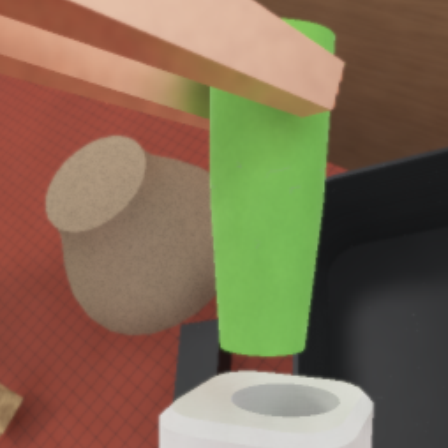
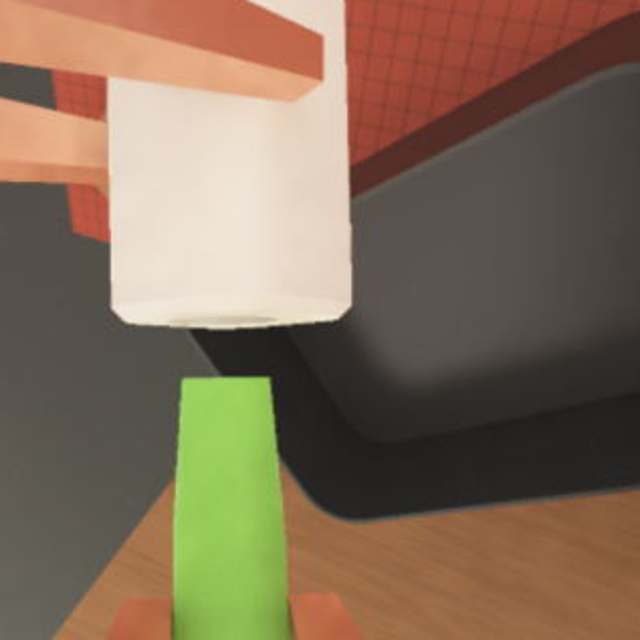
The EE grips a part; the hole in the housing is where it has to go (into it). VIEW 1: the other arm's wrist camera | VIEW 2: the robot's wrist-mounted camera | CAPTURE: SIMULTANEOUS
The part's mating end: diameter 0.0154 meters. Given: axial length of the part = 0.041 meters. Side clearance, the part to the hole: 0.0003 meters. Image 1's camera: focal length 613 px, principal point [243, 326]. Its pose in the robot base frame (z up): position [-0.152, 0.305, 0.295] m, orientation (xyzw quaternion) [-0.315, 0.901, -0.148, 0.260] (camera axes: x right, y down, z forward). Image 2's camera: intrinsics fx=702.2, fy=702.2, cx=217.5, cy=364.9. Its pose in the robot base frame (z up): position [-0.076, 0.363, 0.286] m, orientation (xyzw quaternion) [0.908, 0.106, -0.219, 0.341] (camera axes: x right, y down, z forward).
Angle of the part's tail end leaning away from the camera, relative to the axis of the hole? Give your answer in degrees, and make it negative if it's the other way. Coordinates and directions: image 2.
1

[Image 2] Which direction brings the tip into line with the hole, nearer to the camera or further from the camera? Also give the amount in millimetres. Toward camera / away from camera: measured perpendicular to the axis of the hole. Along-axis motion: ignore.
3.9 mm further

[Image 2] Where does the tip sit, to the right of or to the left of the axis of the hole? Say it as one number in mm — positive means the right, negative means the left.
0.2
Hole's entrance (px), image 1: [285, 398]
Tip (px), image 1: [262, 346]
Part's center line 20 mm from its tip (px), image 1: [266, 202]
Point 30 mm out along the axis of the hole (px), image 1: [290, 189]
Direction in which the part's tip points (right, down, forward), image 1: [-0.02, 0.98, 0.18]
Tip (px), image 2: [225, 378]
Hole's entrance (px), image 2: [222, 321]
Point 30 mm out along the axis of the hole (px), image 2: [227, 530]
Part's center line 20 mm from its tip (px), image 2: [228, 523]
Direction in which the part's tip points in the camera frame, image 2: [-0.02, -1.00, 0.00]
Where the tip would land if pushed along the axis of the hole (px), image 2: [224, 318]
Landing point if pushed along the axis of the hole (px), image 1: [261, 401]

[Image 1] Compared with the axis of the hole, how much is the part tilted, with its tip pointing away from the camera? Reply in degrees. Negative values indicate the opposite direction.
0
